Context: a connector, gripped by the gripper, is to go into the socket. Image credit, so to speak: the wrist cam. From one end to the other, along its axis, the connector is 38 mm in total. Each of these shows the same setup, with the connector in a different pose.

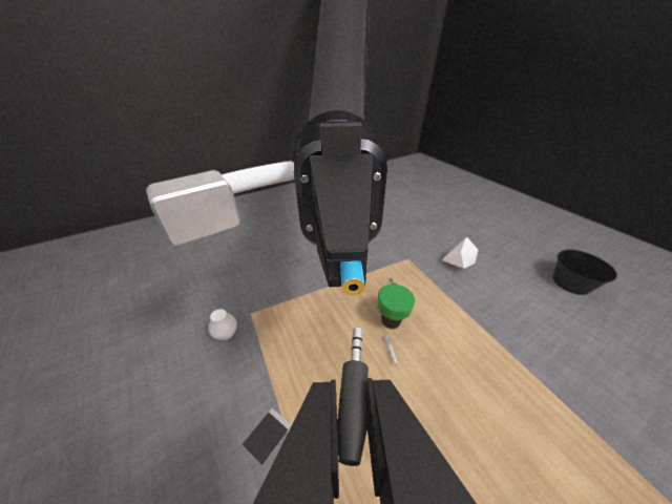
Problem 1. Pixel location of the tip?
(357, 329)

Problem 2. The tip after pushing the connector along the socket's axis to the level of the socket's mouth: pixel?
(353, 289)

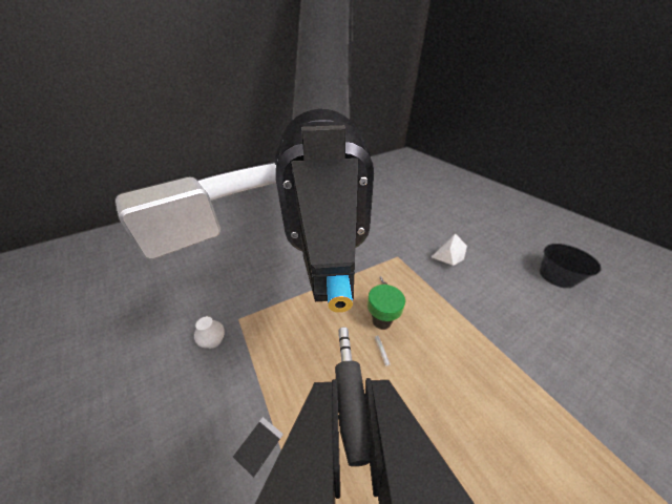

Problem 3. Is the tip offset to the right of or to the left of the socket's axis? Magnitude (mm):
0.0 mm

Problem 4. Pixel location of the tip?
(343, 329)

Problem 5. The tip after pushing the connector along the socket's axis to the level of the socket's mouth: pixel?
(340, 304)

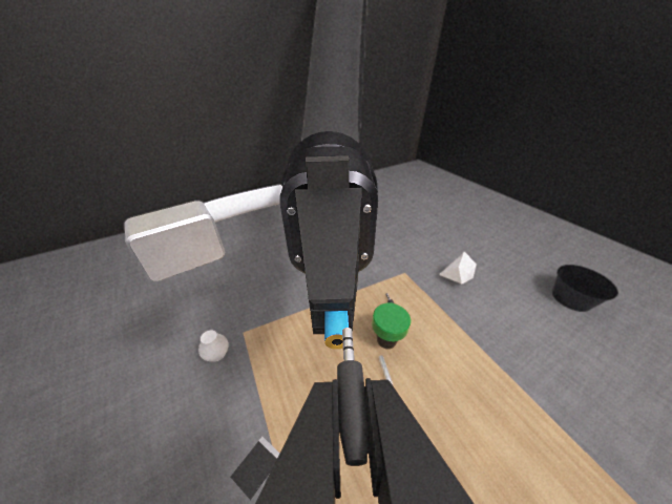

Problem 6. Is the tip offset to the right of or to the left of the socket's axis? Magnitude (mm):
right, 3.8 mm

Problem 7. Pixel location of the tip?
(346, 329)

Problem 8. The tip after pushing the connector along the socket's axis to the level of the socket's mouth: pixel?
(346, 326)

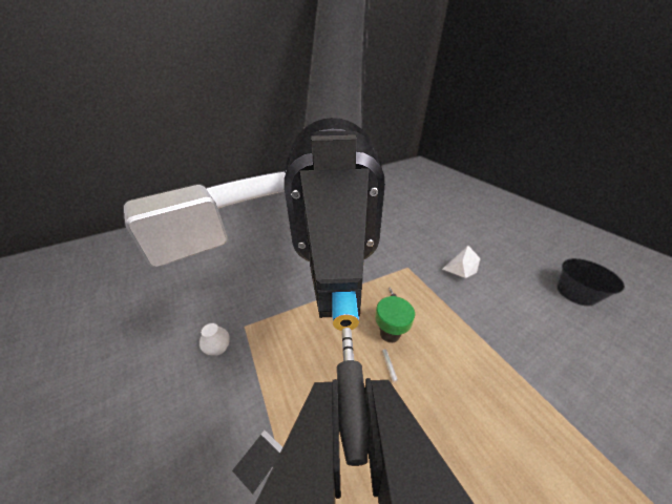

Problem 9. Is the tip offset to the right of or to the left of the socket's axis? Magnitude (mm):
0.0 mm

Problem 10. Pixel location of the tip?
(346, 329)

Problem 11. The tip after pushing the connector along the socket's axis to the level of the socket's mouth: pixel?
(345, 322)

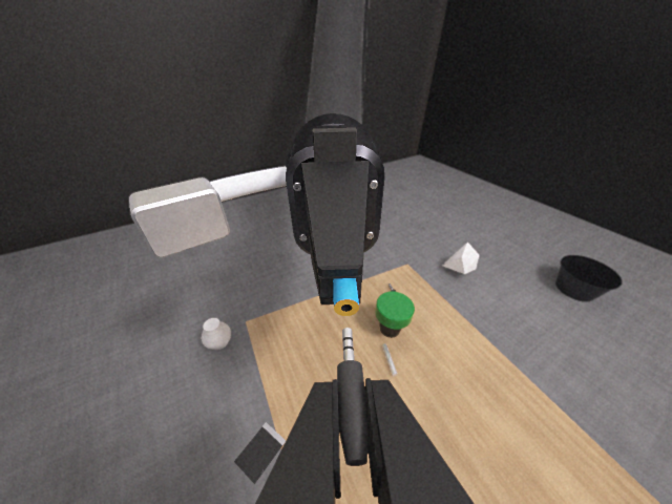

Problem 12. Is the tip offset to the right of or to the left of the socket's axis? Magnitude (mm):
left, 0.4 mm

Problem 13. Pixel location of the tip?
(346, 329)

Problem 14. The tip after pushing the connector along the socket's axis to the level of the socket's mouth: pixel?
(345, 311)
